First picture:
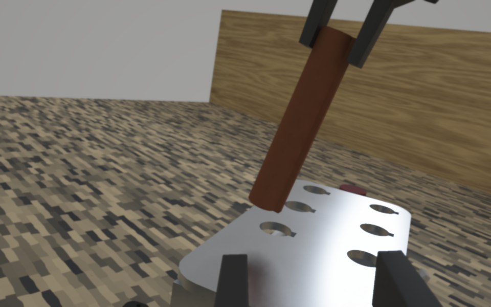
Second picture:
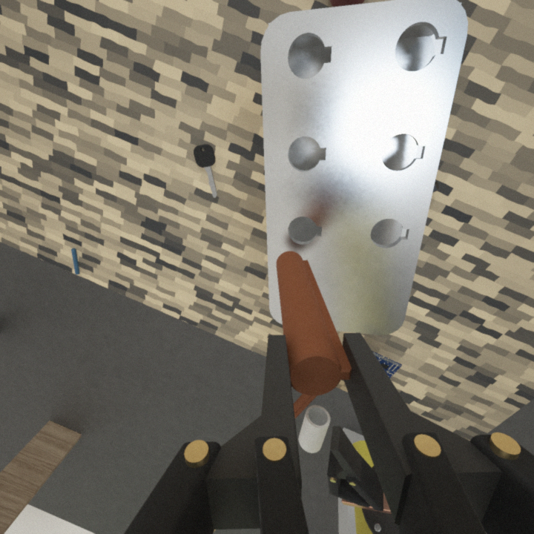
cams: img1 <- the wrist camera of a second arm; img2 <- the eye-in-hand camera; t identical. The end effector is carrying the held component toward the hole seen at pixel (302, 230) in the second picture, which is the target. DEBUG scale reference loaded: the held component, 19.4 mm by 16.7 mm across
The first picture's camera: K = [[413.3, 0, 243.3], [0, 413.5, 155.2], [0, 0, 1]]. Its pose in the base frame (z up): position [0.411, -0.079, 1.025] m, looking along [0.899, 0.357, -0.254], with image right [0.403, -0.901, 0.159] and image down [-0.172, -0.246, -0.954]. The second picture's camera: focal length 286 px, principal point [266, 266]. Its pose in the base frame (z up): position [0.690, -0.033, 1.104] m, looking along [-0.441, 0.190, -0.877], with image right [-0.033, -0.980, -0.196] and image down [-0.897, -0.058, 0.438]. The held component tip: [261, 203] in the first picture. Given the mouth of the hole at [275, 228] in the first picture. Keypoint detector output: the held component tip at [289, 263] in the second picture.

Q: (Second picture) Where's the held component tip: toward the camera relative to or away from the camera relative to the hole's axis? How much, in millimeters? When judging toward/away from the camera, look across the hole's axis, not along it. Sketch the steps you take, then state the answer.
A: The second picture: tip at [289, 263], hole at [302, 230]
The first picture: tip at [261, 203], hole at [275, 228]
Let g be the gap along the axis, d the offset away from the second picture's camera, and s the offset to the right in the second picture
s ≈ -2.3 mm
In the second picture it looks 21.3 mm out along the axis: 0.34 g + 0.94 d + 0.02 s = 21.3
In the first picture it looks 11.6 mm out along the axis: 0.92 g - 0.35 d - 0.2 s = 11.6
Solving: g = 18.2 mm, d = 16.1 mm
=> Away, 16.1 mm
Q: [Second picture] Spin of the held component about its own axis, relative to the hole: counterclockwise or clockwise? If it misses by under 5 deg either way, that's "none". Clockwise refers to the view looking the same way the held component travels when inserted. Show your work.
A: Across its tip, its midline runs from [275, 263] to [303, 263]
Matched to the hole, that would run from [275, 263] to [303, 263]
So it's rolled about 0°
=> none
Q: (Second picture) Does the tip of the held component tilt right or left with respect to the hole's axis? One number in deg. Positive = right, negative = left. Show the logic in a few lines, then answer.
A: Tip at [289, 263]
50 mm back along its center line: [298, 302]
If it were straight, that would be at [275, 309]
The difference has a component of 19.6 px right
At about 2.18 px/mm, that's 19.6 / 2.18 = 9.0 mm
Its tail end leans asin(9.0 / 50) = 10° that way, so its tip points left
=> -10
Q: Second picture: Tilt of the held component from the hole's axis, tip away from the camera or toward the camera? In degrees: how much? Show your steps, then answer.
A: Tip at [289, 263]
50 mm back along its center line: [298, 302]
If it were straight, that would be at [275, 309]
The difference has a component of 11.4 px toward the camera
At about 1.79 px/mm, that's 11.4 / 1.79 = 6.4 mm
Its tail end leans asin(6.4 / 50) = 7° that way, so its tip points away from the camera
=> Away, 7 deg
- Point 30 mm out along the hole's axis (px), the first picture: [284, 180]
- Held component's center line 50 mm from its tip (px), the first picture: [299, 120]
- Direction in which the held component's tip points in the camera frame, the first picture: [-0.37, 0.89, 0.25]
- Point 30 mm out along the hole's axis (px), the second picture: [297, 248]
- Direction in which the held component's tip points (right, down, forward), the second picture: [-0.01, -0.37, 0.93]
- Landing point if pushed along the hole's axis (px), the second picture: [293, 251]
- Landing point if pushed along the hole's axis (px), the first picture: [256, 234]
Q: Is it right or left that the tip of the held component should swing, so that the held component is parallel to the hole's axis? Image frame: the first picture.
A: Right
